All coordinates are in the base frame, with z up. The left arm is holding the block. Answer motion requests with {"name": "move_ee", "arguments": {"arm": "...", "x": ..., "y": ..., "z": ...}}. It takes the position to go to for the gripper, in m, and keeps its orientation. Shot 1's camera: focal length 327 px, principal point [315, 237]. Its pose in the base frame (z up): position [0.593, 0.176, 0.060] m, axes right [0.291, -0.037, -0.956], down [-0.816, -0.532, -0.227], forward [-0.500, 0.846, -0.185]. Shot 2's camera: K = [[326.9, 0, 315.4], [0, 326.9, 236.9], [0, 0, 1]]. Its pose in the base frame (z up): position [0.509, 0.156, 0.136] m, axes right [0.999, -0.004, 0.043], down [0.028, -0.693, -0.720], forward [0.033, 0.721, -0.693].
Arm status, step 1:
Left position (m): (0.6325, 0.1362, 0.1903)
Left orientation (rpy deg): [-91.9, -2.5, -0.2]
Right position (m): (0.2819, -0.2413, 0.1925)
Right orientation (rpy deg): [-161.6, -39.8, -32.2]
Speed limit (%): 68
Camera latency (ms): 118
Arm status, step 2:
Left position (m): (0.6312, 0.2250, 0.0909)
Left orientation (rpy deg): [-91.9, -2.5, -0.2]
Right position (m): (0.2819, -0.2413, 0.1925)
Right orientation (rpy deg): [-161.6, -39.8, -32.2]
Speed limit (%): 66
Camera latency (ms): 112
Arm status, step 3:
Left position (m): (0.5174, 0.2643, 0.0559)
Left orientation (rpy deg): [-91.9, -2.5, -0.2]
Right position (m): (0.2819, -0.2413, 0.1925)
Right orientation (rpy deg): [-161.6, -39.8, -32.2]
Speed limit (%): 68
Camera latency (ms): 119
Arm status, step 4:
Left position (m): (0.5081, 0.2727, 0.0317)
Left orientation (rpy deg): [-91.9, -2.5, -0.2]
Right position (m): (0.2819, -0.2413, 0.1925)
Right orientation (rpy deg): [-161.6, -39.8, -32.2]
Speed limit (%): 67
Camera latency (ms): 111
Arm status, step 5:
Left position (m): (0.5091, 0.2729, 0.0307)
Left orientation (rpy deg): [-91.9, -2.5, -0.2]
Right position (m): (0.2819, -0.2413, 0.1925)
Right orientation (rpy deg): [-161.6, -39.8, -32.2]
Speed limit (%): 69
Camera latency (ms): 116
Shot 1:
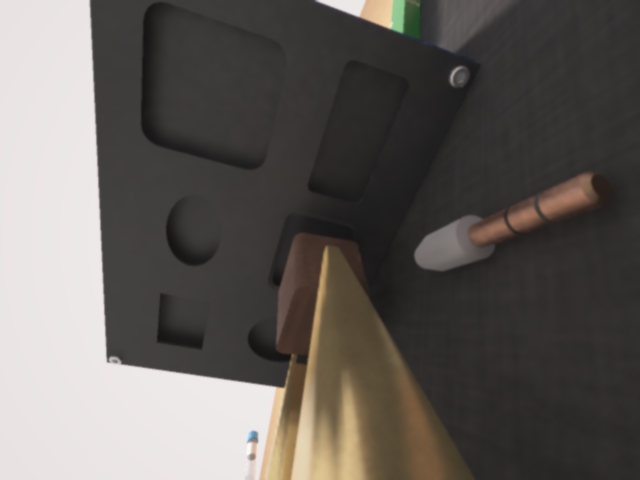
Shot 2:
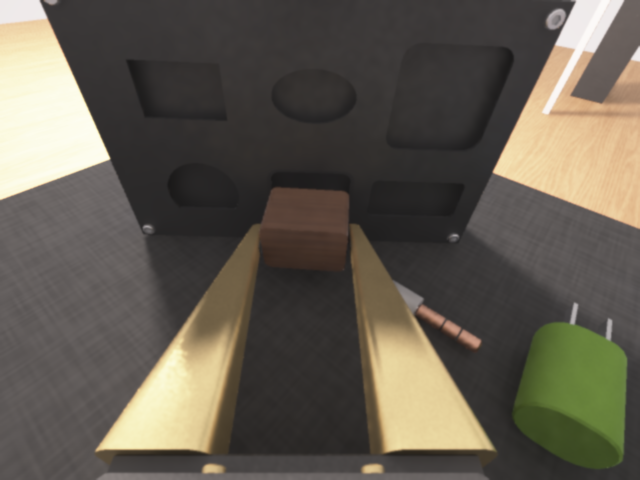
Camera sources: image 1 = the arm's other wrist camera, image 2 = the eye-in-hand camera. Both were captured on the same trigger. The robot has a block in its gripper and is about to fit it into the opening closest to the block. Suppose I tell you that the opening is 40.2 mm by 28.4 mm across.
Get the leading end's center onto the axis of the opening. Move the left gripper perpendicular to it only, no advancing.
{"name": "move_ee", "arguments": {"arm": "left", "x": 0.5090, "y": 0.2729, "z": 0.0327}}
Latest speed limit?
69%
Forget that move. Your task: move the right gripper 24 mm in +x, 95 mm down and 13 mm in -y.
{"name": "move_ee", "arguments": {"arm": "right", "x": 0.3059, "y": -0.2543, "z": 0.0975}}
